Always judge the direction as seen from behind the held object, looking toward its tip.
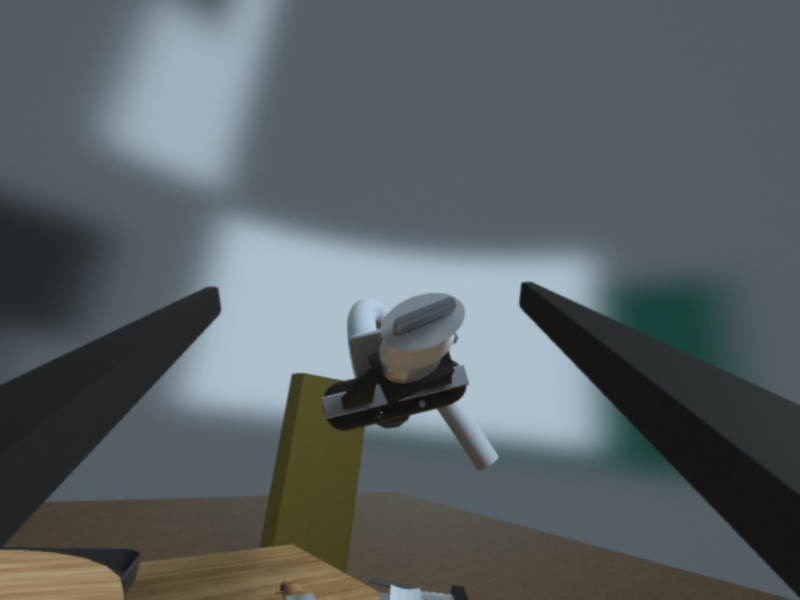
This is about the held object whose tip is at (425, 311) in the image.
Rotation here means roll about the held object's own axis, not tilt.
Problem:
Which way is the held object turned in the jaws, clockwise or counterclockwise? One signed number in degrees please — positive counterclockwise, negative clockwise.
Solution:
-11
